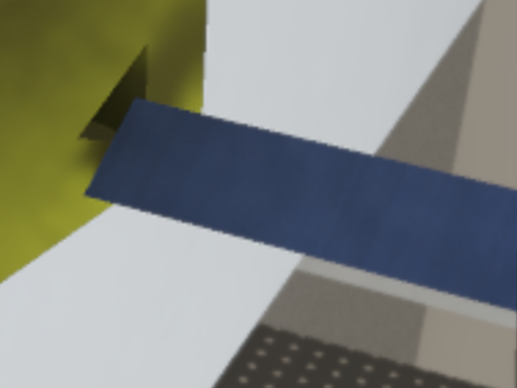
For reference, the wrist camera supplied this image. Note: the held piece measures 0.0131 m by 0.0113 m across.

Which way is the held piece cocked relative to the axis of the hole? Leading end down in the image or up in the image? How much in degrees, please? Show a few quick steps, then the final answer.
Leading end at (122, 163)
30 mm back along its center line: (359, 224)
If it were straight, that would be at (345, 271)
The difference has a component of 47.7 px up in the image
At about 9.41 px/mm, that's 47.7 / 9.41 = 5.1 mm
Its tail end leans asin(5.1 / 30) = 10° that way, so its leading end points down in the image
Answer: Down, 10°
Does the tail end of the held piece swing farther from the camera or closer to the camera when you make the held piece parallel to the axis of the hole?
Farther
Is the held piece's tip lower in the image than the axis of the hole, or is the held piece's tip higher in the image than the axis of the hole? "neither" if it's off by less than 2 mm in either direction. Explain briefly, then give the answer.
Leading end at (122, 163), hole at (123, 108)
Gap along the axis ≈ 2.6 mm
Pushed straight in, it lands at (104, 155)
Its miss has a component of 50.1 px down in the image
Scale that way ≈ 8.87 px/mm
Offset = 50.1 / 8.87 = 5.6 mm
Answer: Lower
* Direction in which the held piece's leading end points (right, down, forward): [-0.90, -0.24, 0.35]
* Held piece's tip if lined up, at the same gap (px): (142, 117)
